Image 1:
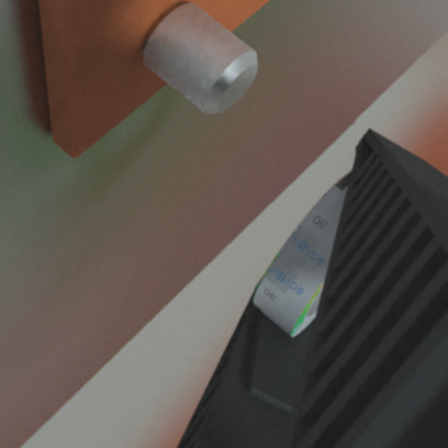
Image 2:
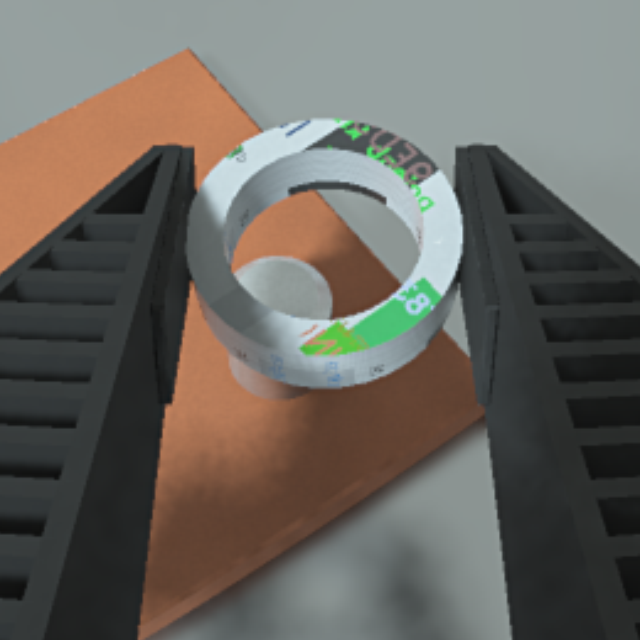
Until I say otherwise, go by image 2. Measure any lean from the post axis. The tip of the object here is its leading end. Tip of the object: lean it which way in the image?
Left
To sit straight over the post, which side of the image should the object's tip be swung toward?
Left
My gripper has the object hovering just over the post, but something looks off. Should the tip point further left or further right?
Further left.
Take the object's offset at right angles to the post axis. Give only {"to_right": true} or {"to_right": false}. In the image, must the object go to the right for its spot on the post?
{"to_right": false}
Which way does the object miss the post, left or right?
right
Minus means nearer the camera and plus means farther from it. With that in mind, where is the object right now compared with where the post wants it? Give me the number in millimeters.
-15 mm
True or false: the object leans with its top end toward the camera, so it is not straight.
True
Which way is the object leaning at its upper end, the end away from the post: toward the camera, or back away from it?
Toward the camera
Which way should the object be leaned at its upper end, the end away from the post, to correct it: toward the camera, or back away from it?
Back away from it
